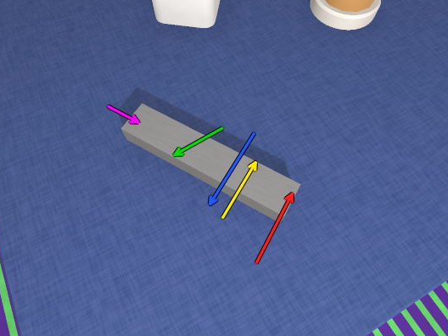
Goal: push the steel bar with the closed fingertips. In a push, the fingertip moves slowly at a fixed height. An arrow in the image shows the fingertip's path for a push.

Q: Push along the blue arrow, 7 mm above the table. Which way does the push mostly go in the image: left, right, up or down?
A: down

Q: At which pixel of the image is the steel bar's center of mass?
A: (207, 160)

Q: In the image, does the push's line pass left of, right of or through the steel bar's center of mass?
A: Right of it

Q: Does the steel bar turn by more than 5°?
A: Yes
